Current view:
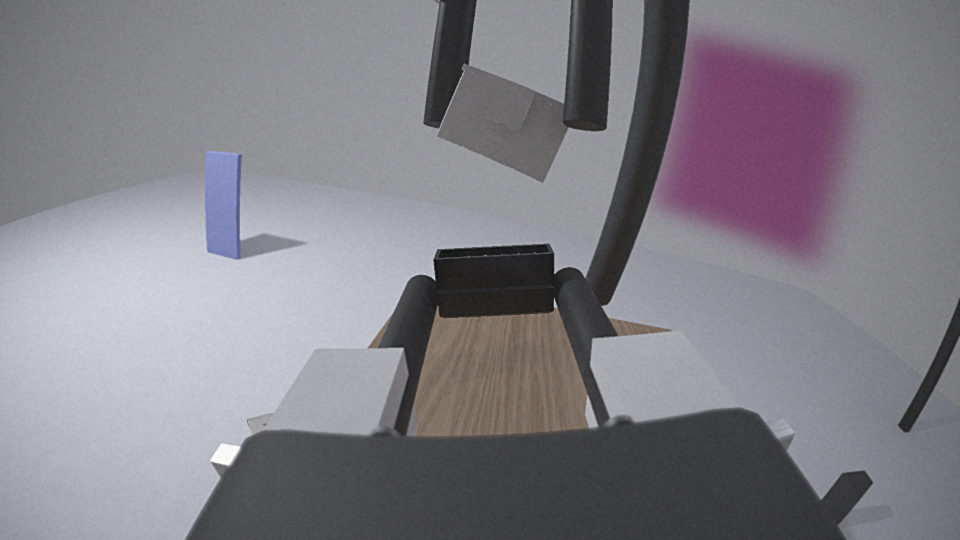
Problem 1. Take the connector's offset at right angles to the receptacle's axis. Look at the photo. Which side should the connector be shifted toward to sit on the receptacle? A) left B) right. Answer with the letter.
A

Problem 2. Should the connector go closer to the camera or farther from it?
Farther

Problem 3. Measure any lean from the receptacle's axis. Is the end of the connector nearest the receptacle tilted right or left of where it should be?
left
